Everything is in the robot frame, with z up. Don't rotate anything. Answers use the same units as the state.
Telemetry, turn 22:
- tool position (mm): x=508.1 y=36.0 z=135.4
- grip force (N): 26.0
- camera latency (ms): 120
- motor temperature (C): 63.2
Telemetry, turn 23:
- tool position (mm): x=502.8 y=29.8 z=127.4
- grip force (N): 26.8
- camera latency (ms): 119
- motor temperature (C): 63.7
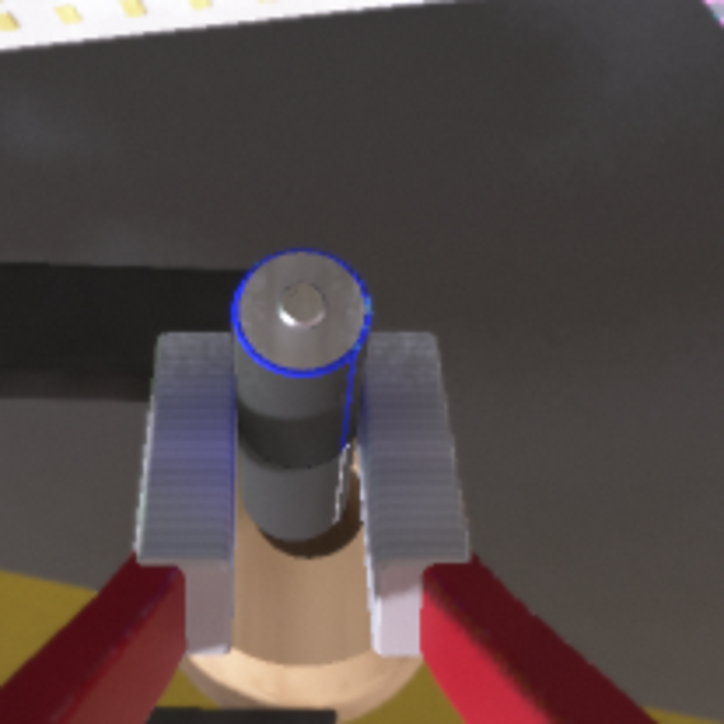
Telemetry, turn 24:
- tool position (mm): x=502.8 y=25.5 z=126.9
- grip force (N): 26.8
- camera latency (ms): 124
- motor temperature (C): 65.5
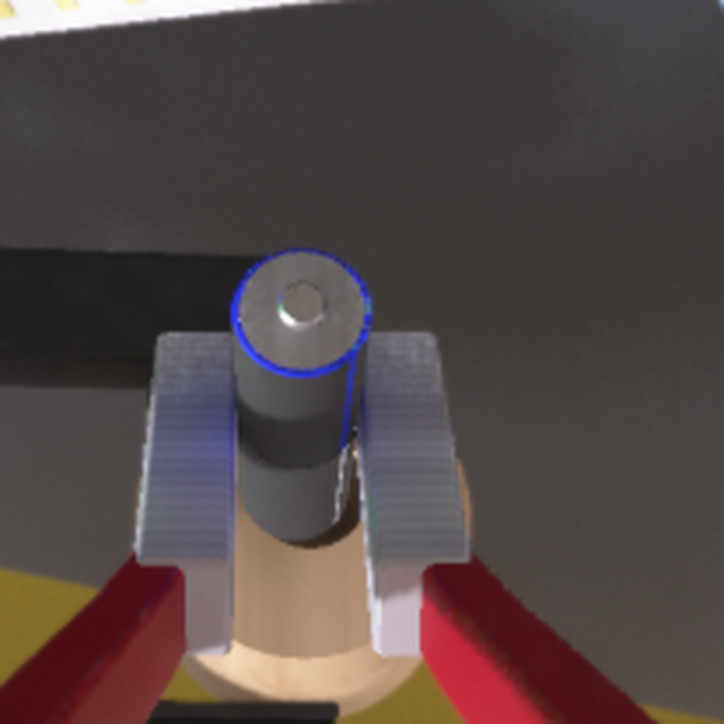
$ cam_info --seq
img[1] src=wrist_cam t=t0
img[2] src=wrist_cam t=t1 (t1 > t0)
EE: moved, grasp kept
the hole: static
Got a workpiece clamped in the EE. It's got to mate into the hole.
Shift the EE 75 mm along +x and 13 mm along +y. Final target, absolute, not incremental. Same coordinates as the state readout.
x=577.8 y=38.5 z=126.9
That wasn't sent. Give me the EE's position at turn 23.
x=502.8 y=29.8 z=127.4
